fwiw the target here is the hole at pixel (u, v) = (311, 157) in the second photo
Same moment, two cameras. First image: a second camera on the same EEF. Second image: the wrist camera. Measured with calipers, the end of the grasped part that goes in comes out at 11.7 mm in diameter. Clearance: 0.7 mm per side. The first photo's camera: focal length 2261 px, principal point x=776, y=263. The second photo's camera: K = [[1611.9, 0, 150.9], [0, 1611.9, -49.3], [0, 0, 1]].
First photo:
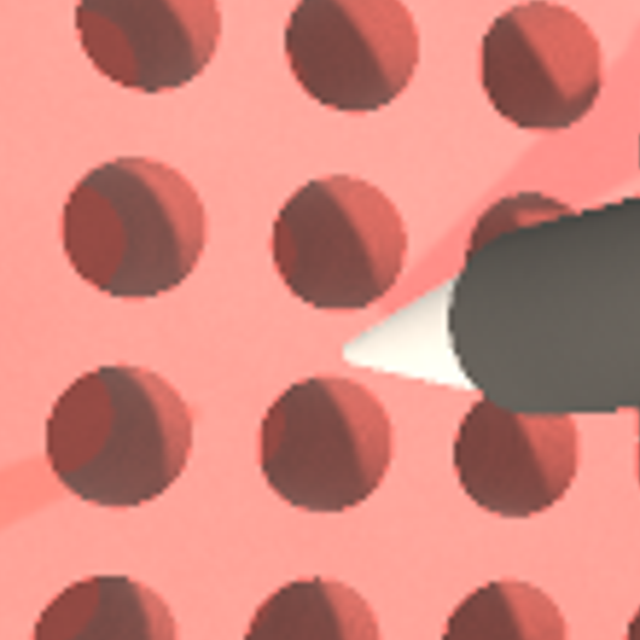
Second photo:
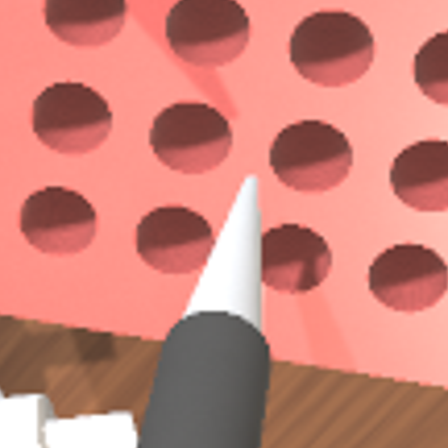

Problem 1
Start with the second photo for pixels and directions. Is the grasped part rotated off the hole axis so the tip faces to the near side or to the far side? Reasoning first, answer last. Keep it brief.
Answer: If it were straight, the grasped part would be seen about 30° from end-on
It's seen about 29° from end-on
Its back end leans 30 - 29 = 1° to the near side, so its tip points to the far side
So: far side
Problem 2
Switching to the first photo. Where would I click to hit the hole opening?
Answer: x=326, y=444
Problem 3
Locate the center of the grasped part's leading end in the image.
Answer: x=355, y=351
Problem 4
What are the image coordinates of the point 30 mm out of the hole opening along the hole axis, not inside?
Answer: x=417, y=464
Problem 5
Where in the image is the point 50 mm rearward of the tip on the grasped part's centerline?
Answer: x=559, y=317
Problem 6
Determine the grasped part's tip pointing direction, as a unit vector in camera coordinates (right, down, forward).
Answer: [-0.46, 0.08, 0.89]
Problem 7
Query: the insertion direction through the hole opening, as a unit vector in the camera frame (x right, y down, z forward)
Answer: [-0.43, 0.02, 0.90]
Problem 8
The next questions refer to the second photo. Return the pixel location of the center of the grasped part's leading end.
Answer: x=251, y=182
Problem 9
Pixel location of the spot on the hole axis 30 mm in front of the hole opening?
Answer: x=311, y=263
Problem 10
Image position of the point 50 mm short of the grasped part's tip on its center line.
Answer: x=213, y=376
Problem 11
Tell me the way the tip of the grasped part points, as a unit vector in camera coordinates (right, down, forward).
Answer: [0.15, -0.34, 0.93]
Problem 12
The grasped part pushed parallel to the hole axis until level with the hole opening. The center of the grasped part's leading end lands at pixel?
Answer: x=253, y=150
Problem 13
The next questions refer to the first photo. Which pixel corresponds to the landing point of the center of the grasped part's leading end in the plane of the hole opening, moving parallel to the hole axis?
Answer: x=327, y=349
